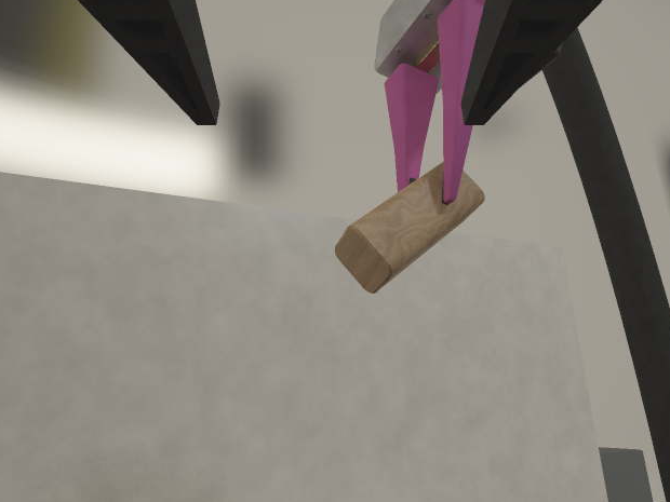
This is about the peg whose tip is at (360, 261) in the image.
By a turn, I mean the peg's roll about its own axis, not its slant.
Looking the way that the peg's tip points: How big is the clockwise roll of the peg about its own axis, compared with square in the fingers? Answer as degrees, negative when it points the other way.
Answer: 11
